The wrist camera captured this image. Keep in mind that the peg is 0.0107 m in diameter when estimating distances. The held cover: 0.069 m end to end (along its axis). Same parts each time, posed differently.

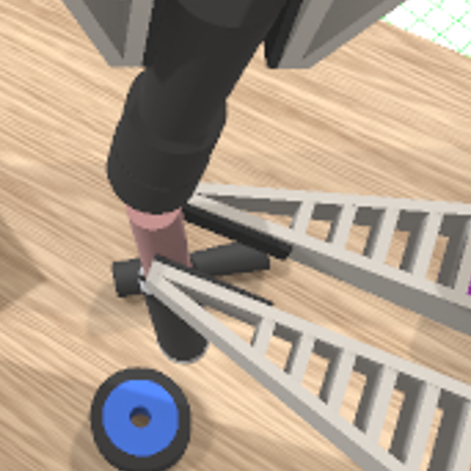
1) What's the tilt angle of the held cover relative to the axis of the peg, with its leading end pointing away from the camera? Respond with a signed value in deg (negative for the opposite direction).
3
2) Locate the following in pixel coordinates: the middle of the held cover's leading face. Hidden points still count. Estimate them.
(152, 170)

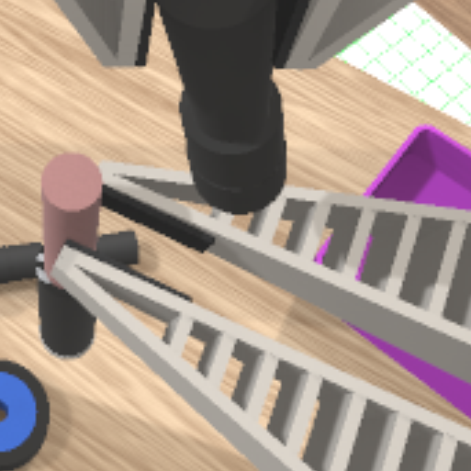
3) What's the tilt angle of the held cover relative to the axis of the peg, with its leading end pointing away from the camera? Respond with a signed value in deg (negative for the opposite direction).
3
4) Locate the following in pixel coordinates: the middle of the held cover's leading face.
(238, 170)

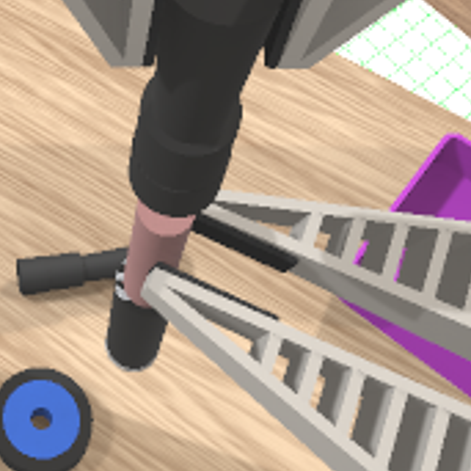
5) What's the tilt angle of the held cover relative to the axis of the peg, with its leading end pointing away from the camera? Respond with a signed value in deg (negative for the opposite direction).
0
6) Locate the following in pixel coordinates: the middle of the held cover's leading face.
(174, 173)

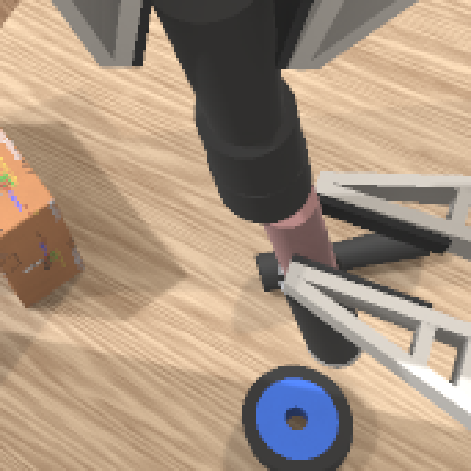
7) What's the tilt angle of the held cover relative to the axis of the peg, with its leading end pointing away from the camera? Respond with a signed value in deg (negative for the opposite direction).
-2
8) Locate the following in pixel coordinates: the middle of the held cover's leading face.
(264, 179)

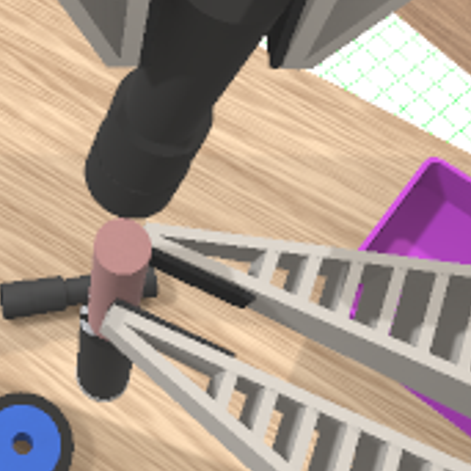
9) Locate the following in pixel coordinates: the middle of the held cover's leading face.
(130, 175)

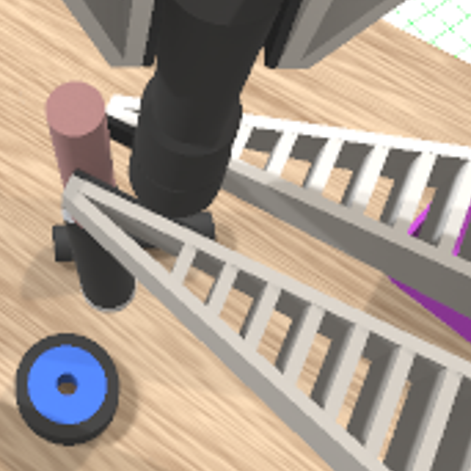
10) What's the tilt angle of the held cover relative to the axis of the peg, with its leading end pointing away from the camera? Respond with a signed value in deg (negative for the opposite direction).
1
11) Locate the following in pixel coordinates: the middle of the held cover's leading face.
(174, 173)
